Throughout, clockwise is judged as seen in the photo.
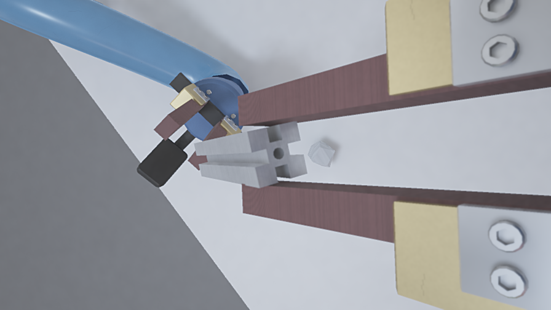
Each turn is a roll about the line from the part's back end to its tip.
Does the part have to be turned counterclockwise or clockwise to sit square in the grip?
Clockwise
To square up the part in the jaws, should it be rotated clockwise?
Yes
